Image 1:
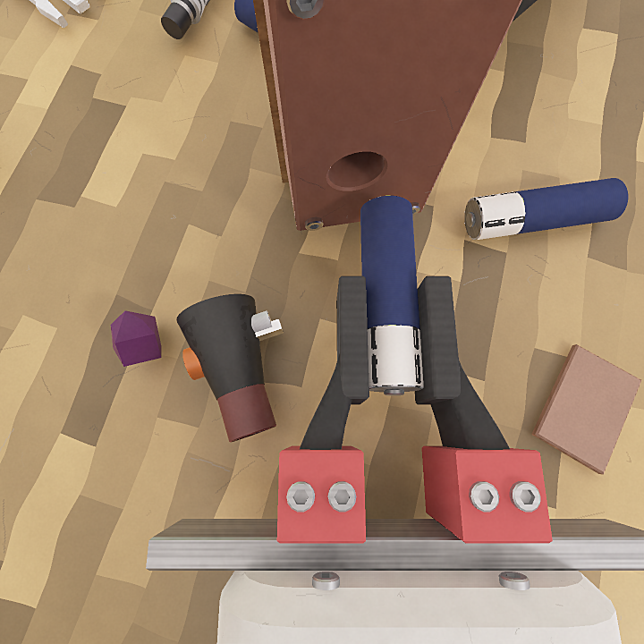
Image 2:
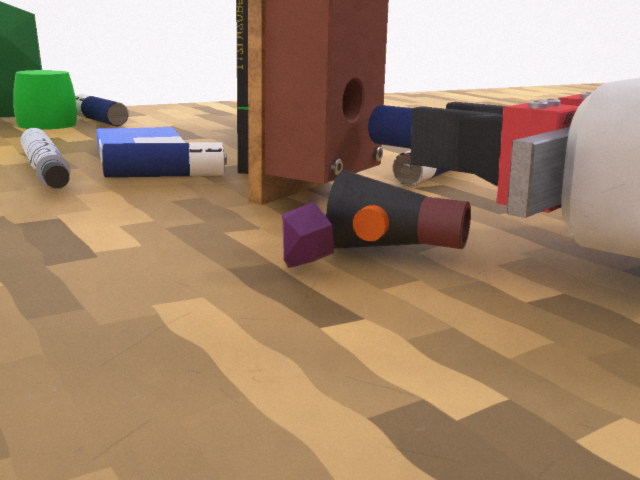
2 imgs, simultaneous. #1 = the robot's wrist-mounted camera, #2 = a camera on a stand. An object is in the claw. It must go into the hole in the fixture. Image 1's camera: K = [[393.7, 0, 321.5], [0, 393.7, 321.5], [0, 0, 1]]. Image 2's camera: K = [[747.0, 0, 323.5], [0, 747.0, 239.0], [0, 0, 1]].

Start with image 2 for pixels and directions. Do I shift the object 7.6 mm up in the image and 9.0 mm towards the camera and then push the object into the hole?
Not yet. Swing the object's rear end 10° away from the camera, pivoting on its tip. Then make that move, and slide it straight in.
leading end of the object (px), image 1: x=385, y=209
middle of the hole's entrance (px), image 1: x=356, y=172
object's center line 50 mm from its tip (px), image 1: x=393, y=389
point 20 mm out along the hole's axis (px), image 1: x=371, y=242
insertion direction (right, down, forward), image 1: [-0.17, -0.96, 0.24]
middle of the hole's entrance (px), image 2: x=353, y=100
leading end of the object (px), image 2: x=379, y=124
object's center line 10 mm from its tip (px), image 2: x=401, y=127
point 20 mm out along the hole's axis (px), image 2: x=403, y=105
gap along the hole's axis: 6.7 mm
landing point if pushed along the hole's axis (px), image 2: x=363, y=122
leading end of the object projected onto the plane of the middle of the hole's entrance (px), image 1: x=381, y=188
